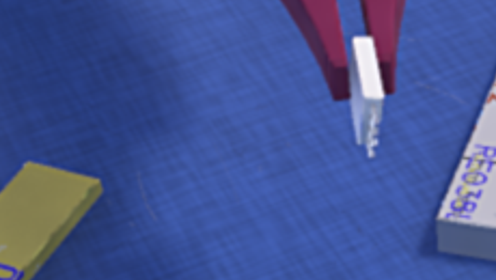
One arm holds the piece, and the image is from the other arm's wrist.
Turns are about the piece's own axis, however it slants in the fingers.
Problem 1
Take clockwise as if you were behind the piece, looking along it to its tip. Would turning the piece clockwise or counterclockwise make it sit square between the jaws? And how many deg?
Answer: Clockwise, 10°
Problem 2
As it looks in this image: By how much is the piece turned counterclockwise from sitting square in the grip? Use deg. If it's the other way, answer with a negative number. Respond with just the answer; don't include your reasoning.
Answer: -10
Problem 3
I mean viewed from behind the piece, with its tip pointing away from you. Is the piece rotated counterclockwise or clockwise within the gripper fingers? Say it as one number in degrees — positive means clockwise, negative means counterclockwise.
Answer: -10
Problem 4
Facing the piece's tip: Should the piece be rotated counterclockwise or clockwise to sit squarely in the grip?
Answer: Counterclockwise
